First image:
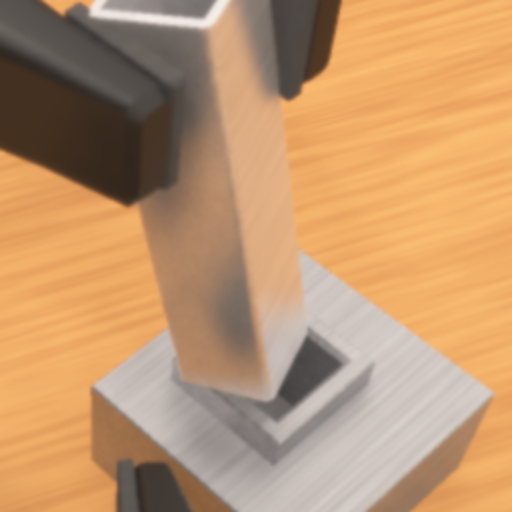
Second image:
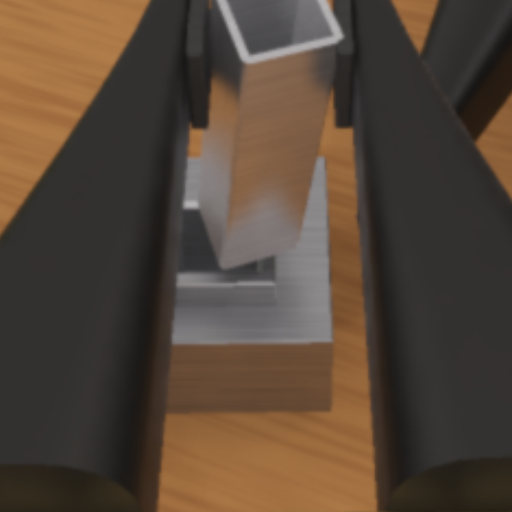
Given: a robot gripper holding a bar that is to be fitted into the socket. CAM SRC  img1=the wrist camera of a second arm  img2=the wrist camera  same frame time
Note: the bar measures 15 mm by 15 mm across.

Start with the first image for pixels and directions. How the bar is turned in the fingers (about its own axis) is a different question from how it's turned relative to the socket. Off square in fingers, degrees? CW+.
-20°

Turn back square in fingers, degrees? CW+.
+20°
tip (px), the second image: (247, 223)
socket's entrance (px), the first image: (274, 358)

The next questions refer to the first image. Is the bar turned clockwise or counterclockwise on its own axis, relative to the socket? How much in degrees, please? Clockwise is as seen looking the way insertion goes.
20 degrees counterclockwise
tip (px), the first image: (243, 353)
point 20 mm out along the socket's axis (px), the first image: (291, 273)

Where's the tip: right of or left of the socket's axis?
left
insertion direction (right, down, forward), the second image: [0.00, 0.77, 0.64]
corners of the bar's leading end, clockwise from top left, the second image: (196, 199), (272, 178), (299, 247), (221, 270)

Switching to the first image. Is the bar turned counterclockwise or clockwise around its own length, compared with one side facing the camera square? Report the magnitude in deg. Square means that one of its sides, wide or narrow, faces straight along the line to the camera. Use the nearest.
31 degrees clockwise
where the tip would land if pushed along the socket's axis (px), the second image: (248, 242)
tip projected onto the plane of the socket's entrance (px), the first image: (240, 374)
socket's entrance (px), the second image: (216, 236)
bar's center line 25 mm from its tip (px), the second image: (257, 151)

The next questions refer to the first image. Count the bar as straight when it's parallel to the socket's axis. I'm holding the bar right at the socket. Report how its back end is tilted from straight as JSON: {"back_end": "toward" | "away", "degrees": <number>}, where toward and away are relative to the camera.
{"back_end": "away", "degrees": 2}
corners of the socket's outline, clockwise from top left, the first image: (203, 357), (271, 304), (344, 360), (277, 417)

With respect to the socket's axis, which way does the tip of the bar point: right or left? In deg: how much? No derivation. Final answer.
13 degrees right

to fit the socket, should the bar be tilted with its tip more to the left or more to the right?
left

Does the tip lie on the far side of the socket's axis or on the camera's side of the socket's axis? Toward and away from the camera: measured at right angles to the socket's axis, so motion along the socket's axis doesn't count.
camera's side

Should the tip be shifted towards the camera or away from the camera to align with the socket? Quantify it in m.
0.0041 m away
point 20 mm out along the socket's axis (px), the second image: (211, 162)
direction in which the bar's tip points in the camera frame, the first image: [0.24, 0.56, 0.80]

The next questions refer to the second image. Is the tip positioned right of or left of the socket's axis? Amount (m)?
0.0058 m right

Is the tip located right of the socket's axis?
yes
